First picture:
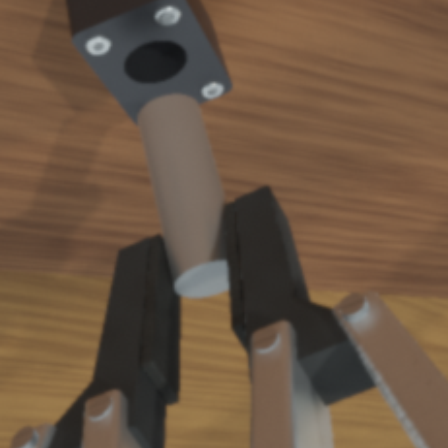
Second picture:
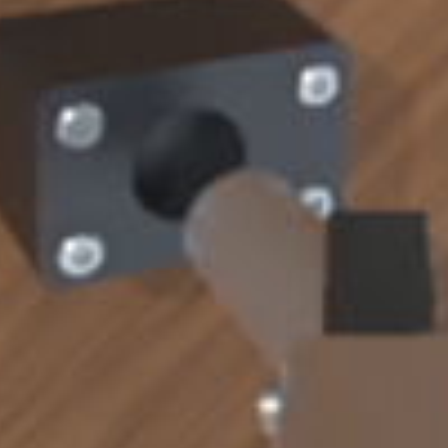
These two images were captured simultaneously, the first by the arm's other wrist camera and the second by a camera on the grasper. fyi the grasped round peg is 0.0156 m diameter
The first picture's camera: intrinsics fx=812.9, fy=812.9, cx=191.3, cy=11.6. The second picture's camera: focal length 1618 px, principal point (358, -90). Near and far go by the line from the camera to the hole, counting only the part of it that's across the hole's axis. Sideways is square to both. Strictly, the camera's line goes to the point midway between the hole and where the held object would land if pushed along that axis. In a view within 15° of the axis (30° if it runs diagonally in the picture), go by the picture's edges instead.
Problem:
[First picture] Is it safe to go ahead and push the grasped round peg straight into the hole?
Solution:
Yes. It's lined up and straight, so guide it straight in.
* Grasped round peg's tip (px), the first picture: (168, 114)
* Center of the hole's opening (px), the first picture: (155, 62)
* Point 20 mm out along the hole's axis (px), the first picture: (171, 123)
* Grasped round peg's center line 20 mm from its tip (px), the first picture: (186, 183)
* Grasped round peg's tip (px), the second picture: (240, 225)
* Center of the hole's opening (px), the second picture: (189, 165)
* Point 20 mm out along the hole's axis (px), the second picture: (250, 234)
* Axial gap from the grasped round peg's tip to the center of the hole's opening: 17 mm
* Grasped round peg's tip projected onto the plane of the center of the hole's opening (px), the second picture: (188, 165)
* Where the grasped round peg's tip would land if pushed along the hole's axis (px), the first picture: (155, 62)
